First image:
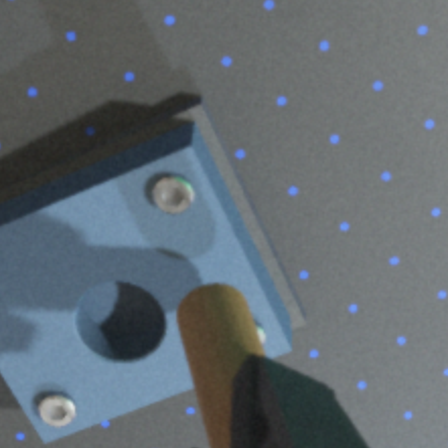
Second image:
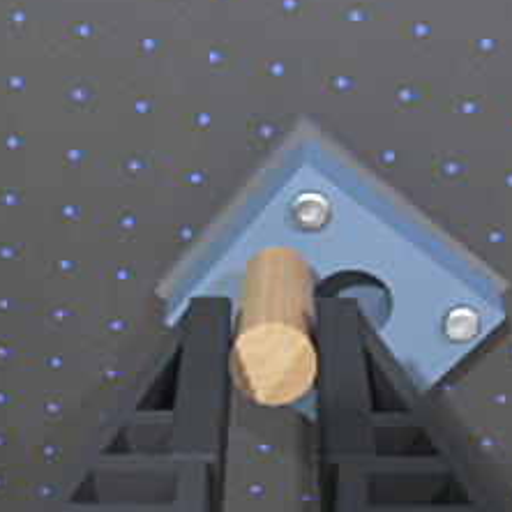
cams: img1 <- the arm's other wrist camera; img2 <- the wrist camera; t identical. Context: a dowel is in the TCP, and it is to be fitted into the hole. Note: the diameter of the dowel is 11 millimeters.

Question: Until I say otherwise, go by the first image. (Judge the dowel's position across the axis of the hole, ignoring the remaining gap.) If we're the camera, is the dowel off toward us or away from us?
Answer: toward us

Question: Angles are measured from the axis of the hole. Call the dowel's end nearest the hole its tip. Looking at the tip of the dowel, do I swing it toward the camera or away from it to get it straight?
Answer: Away

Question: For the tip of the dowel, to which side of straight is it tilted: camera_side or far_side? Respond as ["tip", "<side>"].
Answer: ["tip", "camera_side"]

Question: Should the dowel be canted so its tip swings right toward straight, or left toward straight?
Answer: Right

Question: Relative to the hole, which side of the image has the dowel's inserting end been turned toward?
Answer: Left

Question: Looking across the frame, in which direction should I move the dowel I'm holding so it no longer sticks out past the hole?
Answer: To the left.

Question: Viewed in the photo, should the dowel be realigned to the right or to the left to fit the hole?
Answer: Left
